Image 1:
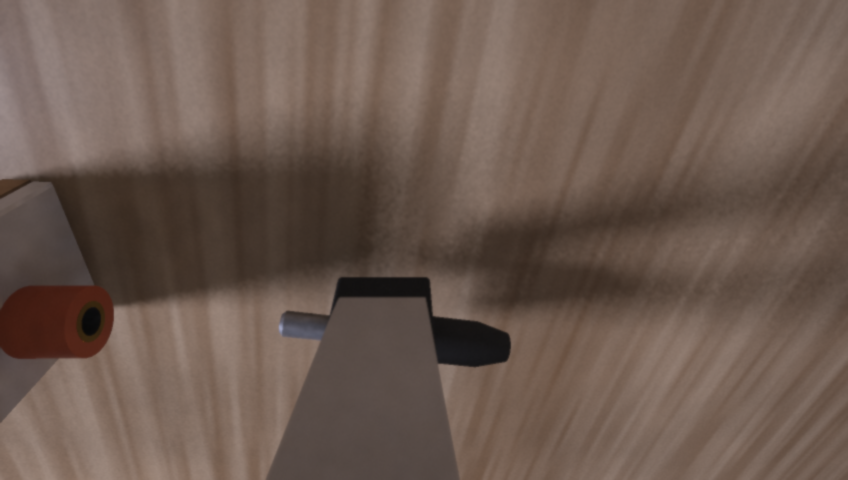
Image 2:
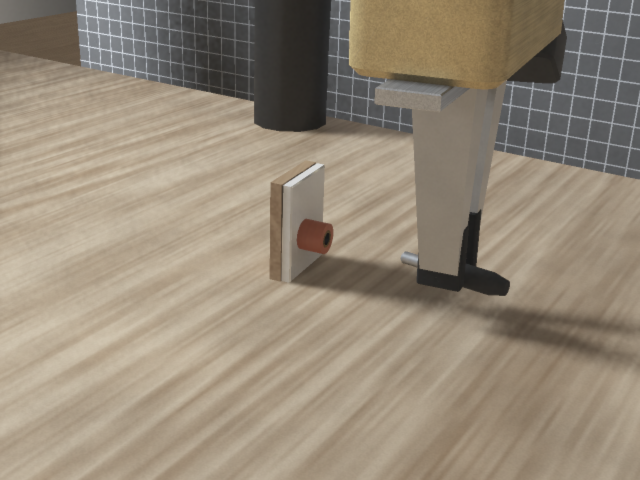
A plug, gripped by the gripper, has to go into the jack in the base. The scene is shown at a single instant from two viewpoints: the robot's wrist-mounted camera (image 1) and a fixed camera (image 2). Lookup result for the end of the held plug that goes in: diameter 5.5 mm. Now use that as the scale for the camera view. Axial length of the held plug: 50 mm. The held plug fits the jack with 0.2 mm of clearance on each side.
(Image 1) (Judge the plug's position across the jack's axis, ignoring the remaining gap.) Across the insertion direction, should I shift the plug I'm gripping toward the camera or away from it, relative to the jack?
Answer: I should shift it toward the camera.
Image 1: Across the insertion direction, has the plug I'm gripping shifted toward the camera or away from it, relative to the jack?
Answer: It has shifted away from the camera.
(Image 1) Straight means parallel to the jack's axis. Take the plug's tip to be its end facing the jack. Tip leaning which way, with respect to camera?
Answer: Toward the camera.
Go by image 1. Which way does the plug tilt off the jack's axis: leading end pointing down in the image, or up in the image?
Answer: up
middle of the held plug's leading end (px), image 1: [280, 323]
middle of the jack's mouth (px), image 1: [91, 321]
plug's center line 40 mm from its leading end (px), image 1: [464, 342]
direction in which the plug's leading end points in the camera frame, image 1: [-0.98, -0.14, -0.15]
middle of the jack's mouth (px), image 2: [326, 238]
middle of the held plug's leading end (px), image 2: [402, 256]
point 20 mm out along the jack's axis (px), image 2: [366, 247]
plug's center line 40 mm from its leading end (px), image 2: [485, 281]
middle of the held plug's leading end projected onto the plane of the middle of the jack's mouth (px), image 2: [326, 239]
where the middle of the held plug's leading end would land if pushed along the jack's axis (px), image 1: [93, 323]
